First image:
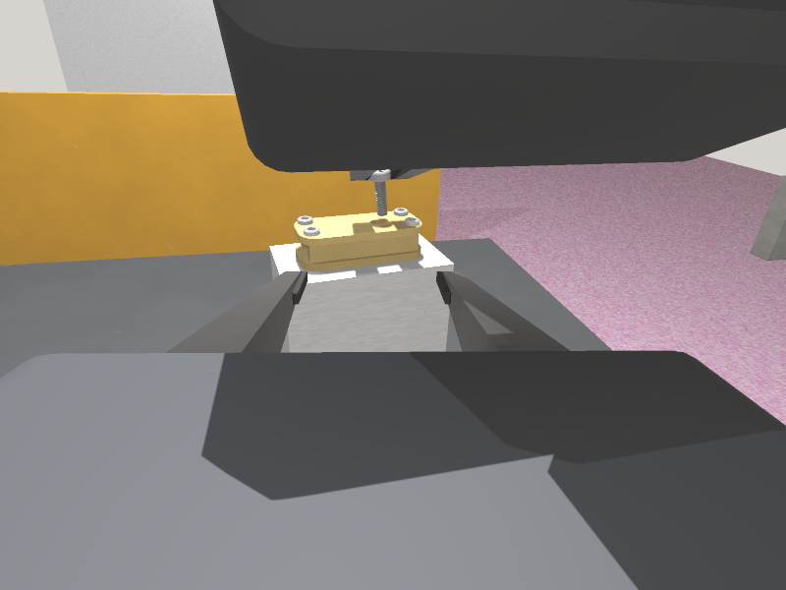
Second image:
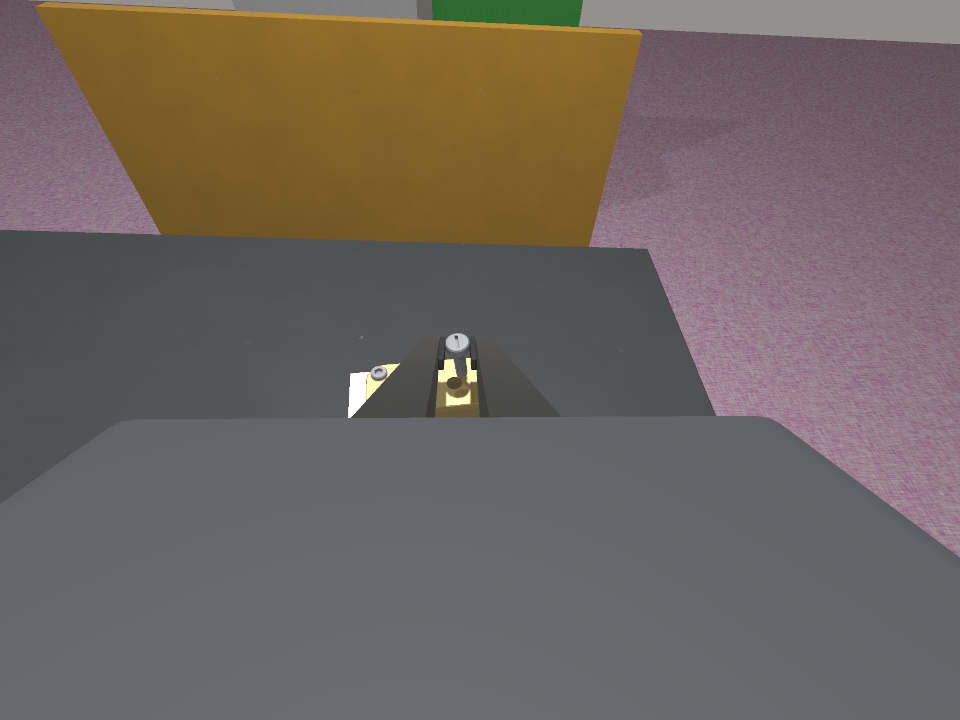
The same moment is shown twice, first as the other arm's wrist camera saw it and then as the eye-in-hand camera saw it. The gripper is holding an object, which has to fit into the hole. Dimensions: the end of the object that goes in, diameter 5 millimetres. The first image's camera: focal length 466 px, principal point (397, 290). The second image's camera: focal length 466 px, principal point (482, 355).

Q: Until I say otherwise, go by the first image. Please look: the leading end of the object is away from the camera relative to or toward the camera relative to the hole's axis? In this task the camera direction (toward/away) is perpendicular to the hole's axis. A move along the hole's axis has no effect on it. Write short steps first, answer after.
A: The first image: tip at (382, 214), hole at (377, 222)
The second image: tip at (461, 372), hole at (454, 383)
Let g be the gap along the axis, d the offset away from the first image's camera, and s the offset to the right in the first image
s ≈ 2.3 mm
In the first image it looks 3.6 mm out along the axis: 0.94 g + 0.33 d = 3.6
In the second image it looks 4.1 mm out along the axis: 0.62 g + 0.76 d - 0.18 s = 4.1
Solving: g = 2.4 mm, d = 3.9 mm
So: away

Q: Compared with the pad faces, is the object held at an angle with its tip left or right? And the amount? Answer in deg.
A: right, 6°

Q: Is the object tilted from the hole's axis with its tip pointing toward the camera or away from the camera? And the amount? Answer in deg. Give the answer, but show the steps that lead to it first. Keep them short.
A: Tip at (382, 214)
10 mm back along its center line: (380, 193)
If it were straight, that would be at (382, 192)
The difference has a component of 0.5 px toward the camera
At about 0.63 px/mm, that's 0.5 / 0.63 = 0.8 mm
Its rear end leans asin(0.8 / 10) = 5° that way, so its tip points away from the camera
So: away, 5°

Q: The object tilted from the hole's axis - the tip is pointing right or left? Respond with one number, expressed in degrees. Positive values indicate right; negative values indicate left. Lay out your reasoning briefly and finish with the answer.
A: Tip at (382, 214)
10 mm back along its center line: (380, 193)
If it were straight, that would be at (382, 192)
The difference has a component of 1.9 px left
At about 2.26 px/mm, that's 1.9 / 2.26 = 0.8 mm
Its rear end leans asin(0.8 / 10) = 5° that way, so its tip points right
So: +5

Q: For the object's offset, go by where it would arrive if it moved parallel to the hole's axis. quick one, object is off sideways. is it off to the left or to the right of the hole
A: to the right

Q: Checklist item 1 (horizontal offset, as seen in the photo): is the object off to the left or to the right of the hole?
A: Right
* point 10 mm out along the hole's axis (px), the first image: (377, 200)
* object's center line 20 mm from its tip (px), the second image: (457, 342)
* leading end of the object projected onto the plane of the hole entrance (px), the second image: (461, 376)
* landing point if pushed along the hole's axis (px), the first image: (382, 219)

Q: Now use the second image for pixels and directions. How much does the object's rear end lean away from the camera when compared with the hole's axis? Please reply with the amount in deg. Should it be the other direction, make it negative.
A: -4

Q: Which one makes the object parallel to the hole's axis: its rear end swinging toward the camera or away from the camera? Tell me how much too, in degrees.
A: away, 4°
